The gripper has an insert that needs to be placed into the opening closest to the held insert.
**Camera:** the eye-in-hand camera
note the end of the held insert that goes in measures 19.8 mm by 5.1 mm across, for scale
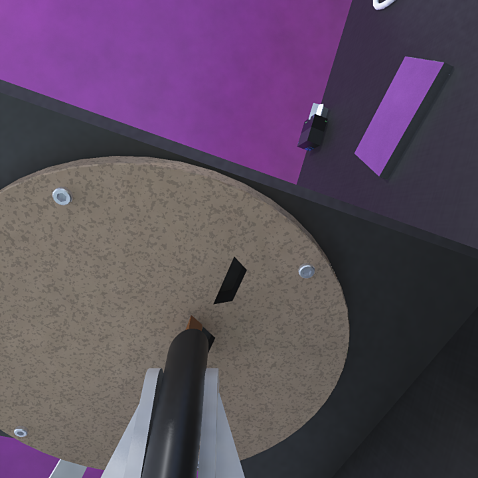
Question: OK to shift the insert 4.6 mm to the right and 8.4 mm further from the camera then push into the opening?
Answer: No. Swing the insert's tail end 2° to the right, pivoting on its tip. Then make that move, and guide it straight in.

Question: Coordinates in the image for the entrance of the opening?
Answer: [201, 348]

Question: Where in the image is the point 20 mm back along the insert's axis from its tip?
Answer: [183, 379]

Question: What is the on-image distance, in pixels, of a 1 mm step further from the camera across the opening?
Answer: 1.9

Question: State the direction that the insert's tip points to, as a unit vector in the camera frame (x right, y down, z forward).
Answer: [0.00, -0.50, 0.87]

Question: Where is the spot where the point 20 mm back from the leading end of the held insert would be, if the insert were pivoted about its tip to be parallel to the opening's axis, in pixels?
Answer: [186, 378]

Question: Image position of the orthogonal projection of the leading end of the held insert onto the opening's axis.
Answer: [201, 352]

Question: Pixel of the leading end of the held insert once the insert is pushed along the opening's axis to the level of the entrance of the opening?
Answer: [190, 331]
